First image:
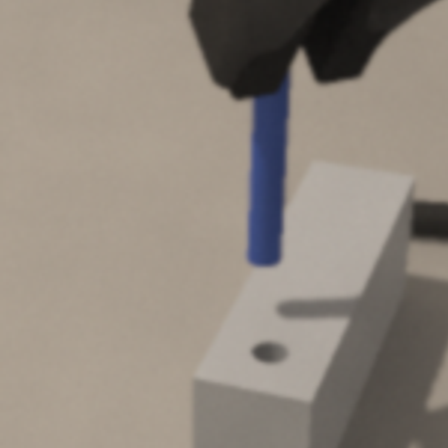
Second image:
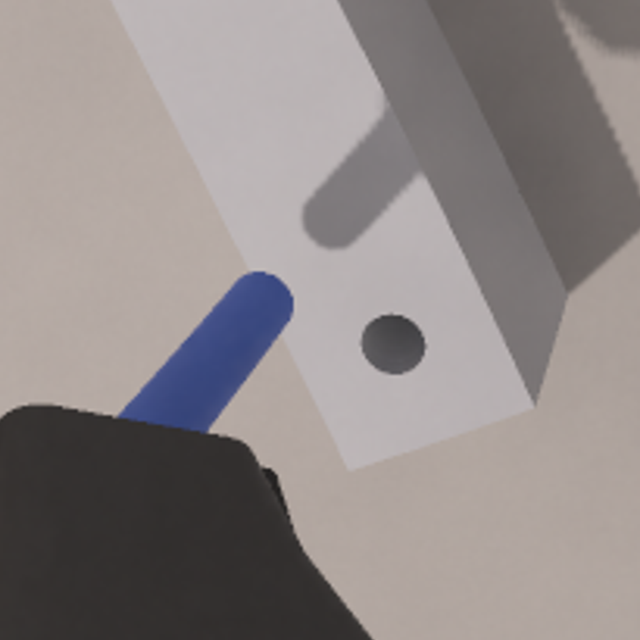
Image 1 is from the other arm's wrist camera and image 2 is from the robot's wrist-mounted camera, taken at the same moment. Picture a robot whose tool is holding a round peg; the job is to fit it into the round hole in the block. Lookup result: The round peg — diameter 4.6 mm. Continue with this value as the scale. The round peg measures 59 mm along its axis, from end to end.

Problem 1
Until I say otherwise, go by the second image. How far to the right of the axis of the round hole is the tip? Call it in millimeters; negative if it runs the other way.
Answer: -8
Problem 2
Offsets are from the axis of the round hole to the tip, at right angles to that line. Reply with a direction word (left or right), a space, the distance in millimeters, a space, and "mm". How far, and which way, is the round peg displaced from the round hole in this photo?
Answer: left 8 mm
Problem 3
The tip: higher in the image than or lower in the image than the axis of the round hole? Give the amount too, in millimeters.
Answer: 6 mm higher
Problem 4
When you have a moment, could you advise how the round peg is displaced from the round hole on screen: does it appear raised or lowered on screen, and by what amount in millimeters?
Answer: Raised, 6 mm
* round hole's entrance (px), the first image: x=270, y=352
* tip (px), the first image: x=264, y=258
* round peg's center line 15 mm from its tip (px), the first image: x=268, y=160
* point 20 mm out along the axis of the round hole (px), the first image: x=276, y=223
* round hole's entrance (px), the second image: x=393, y=344
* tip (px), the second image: x=261, y=302
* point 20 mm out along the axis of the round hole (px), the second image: x=316, y=478
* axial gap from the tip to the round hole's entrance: 9 mm
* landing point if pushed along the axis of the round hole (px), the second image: x=297, y=257
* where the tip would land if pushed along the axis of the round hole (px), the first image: x=262, y=310
